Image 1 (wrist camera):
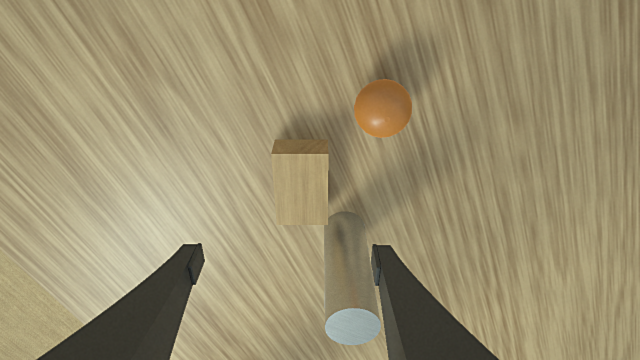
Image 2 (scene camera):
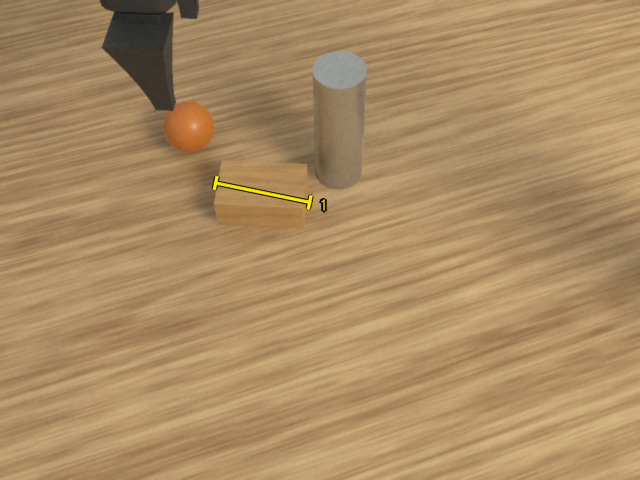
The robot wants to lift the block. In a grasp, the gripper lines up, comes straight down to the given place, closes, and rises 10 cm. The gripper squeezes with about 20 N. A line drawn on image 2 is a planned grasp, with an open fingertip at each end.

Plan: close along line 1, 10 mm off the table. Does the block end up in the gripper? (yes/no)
yes
